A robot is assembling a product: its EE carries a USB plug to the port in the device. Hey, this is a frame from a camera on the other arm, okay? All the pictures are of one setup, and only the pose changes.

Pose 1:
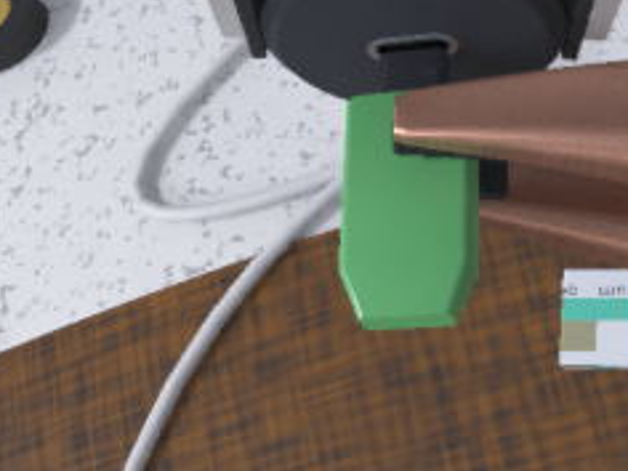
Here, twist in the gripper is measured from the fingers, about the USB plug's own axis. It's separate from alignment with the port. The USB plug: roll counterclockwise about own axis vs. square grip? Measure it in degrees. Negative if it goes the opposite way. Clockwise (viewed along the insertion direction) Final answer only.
17

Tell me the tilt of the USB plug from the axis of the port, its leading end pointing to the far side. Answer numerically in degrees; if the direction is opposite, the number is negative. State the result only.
0

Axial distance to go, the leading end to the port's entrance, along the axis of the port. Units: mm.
1 mm

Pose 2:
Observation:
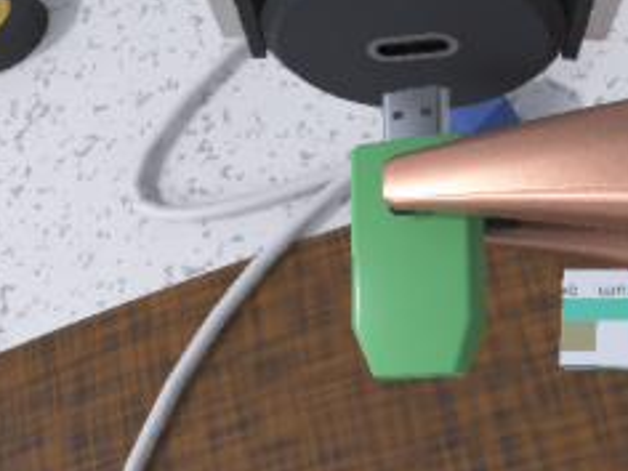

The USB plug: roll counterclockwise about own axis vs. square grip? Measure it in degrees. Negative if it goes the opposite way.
10

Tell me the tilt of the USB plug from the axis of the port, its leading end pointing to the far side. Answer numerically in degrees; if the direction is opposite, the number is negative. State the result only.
-10

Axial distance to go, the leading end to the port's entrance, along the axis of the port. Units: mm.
5 mm

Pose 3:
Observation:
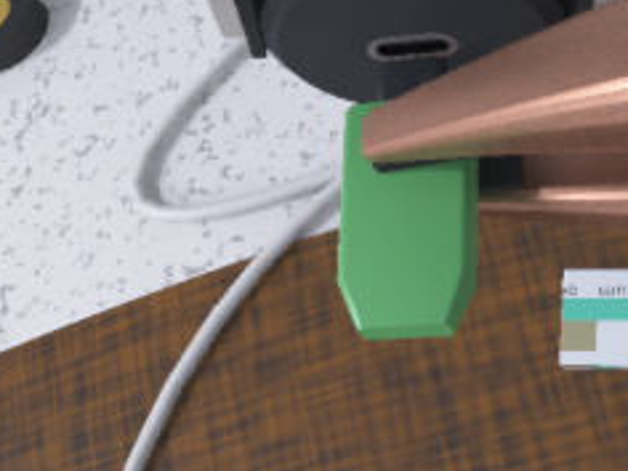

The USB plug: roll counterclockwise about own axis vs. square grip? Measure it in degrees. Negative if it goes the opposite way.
-11

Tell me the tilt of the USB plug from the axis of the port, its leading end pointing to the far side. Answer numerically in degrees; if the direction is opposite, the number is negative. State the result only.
0

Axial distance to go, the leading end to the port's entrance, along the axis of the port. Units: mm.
2 mm

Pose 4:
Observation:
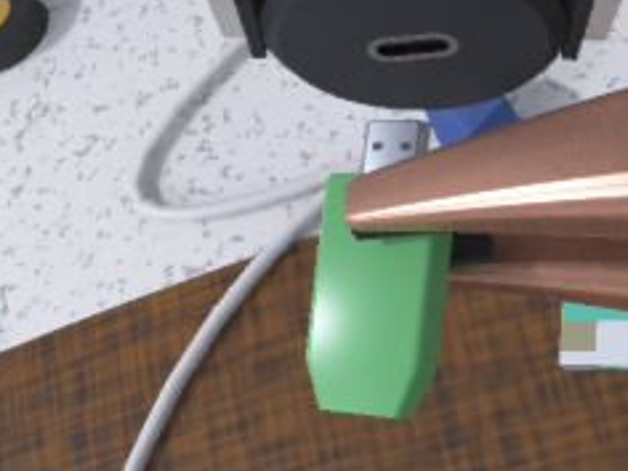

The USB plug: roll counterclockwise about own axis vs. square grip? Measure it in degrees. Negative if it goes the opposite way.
8

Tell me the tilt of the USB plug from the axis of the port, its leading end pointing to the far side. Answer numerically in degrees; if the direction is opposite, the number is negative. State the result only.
-16

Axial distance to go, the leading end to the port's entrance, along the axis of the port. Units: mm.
11 mm

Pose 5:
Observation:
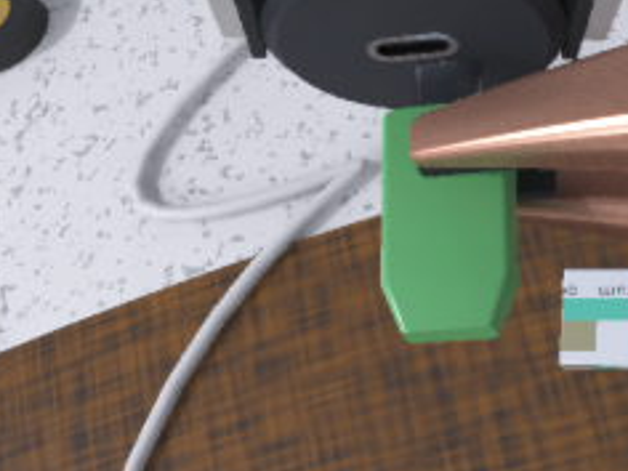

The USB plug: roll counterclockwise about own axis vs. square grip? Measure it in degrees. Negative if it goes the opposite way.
-3

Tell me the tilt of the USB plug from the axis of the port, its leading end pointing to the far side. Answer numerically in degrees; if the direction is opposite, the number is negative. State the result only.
-1

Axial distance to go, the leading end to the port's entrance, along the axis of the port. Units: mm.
2 mm

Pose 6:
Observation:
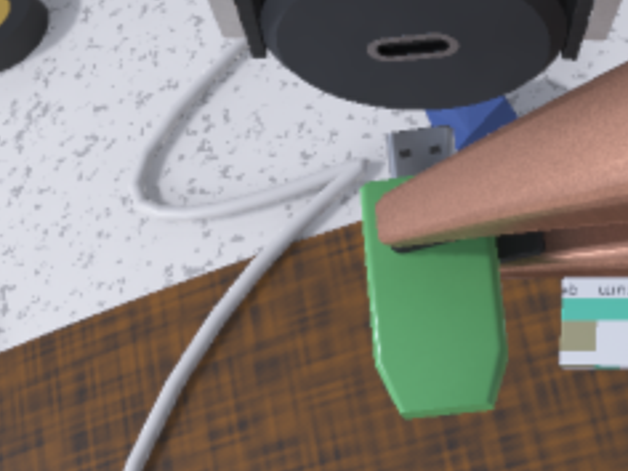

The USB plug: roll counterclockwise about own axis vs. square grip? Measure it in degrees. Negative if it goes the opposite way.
-20

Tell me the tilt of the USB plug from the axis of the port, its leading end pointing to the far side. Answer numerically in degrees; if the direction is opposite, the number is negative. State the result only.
-4

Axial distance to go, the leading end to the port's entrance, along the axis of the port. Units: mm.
10 mm

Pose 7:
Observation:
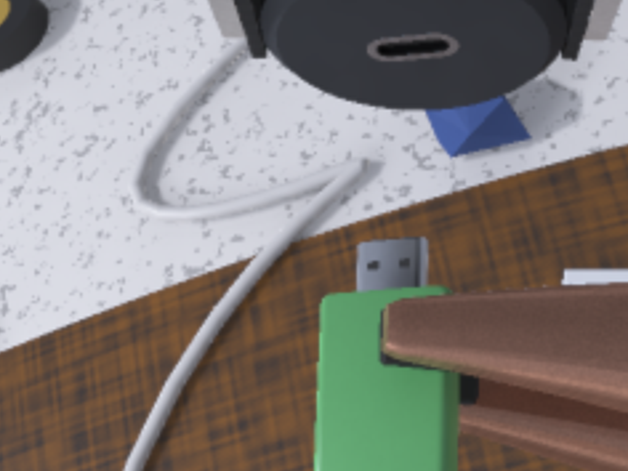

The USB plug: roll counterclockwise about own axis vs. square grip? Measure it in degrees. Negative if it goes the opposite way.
29

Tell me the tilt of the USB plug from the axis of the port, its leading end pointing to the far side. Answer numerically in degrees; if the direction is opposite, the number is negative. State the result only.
0

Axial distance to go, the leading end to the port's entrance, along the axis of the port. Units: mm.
26 mm
